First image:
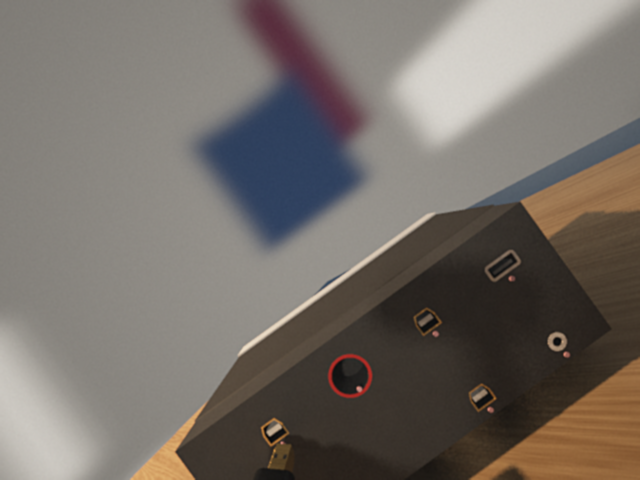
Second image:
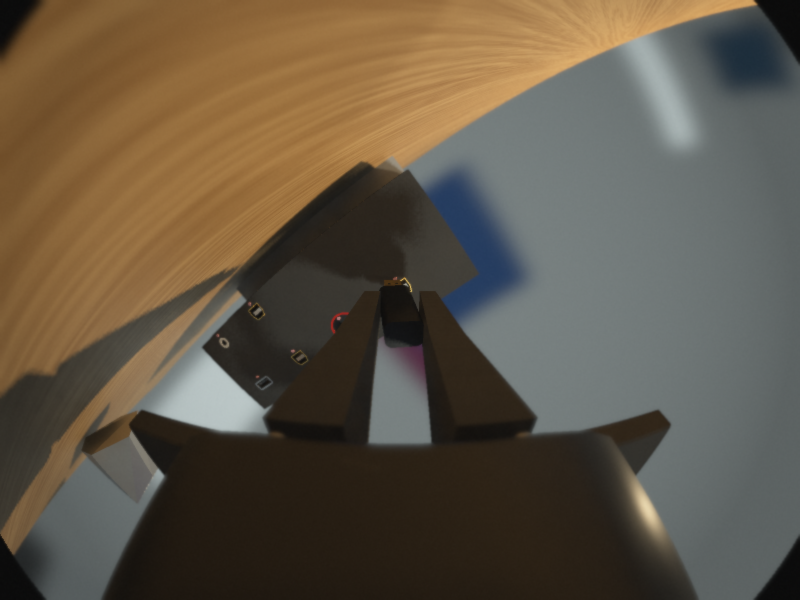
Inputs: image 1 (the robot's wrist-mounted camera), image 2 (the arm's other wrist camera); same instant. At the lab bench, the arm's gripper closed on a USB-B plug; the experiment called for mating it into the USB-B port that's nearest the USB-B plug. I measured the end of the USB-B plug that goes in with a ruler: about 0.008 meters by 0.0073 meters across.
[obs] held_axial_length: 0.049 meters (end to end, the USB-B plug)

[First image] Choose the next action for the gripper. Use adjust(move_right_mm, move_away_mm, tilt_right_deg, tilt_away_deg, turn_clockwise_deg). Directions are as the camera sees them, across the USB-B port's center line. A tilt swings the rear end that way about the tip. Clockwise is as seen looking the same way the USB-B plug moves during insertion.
adjust(-6.0, -2.3, 6, -1, -36)
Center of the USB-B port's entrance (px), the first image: (273, 431)
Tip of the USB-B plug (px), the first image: (284, 452)
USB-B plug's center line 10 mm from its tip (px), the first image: (276, 477)
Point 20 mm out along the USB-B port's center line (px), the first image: (261, 477)
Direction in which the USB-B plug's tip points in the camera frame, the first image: [0.10, -0.01, 0.99]
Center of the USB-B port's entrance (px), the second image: (402, 288)
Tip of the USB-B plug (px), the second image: (391, 286)
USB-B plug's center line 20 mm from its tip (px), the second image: (396, 302)
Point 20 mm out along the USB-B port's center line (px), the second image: (403, 303)
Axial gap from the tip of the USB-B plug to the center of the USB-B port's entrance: 6.4 mm
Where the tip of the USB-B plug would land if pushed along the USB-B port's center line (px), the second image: (392, 282)
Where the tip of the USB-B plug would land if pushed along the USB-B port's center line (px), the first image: (286, 439)
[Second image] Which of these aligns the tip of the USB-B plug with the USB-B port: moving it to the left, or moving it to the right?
Right
